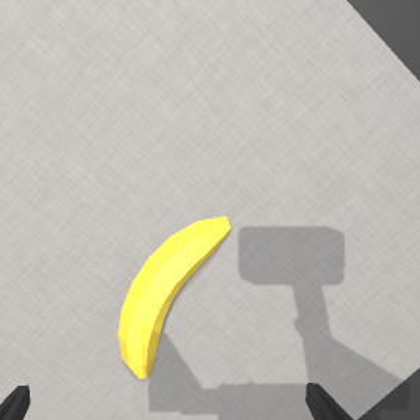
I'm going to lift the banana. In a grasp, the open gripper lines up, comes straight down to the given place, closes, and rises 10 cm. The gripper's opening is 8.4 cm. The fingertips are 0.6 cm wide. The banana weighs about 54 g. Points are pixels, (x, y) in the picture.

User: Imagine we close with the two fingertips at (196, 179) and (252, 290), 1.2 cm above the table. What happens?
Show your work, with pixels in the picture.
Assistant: Way in: clear.
The fingers overlap it by 0.2 cm from their tips.
They meet a corner or a slope.
That's too steep for friction to hold.
Answer: It slips out of the fingers as they lift.
